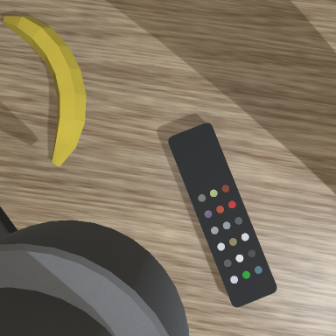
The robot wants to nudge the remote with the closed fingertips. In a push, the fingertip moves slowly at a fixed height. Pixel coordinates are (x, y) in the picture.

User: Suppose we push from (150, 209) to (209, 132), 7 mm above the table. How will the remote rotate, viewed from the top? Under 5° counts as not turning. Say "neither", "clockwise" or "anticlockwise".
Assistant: clockwise
